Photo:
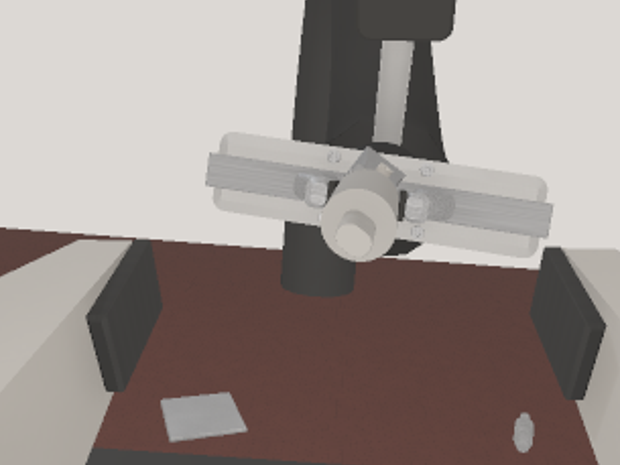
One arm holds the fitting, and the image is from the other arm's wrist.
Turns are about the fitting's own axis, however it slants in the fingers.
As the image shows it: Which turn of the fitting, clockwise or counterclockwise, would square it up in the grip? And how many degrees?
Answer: Counterclockwise, 29 deg
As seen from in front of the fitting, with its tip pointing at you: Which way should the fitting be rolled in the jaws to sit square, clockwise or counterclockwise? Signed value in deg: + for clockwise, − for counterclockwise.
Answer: -29
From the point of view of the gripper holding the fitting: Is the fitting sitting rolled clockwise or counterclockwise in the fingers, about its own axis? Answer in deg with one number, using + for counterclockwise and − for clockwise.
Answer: 29
